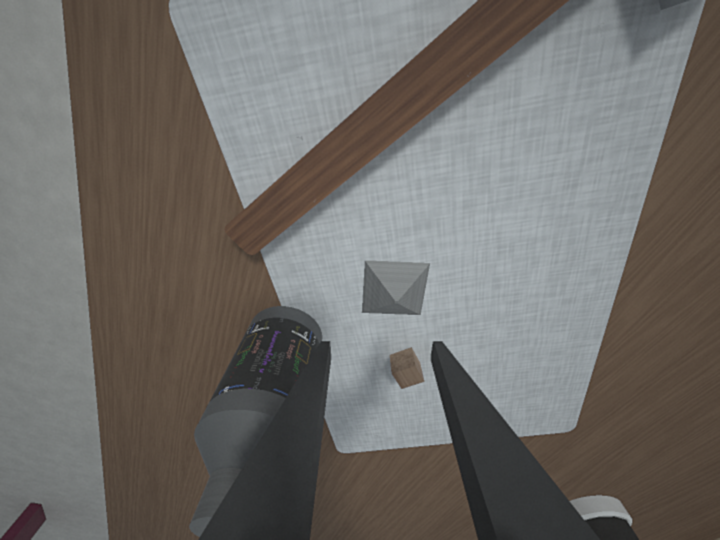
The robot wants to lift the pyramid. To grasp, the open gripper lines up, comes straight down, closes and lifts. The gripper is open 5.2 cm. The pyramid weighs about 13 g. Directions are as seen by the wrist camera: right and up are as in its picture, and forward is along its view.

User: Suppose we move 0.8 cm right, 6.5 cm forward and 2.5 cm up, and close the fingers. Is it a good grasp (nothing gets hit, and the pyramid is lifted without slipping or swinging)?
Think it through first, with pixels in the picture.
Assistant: Open fingertips: (351, 290) and (421, 291)
Their height above the table: 1.0 cm
Way in: clear.
The fingers overlap it by 0.7 cm from their tips.
They meet a corner or a slope.
That's too steep for friction to hold.
Answer: No.
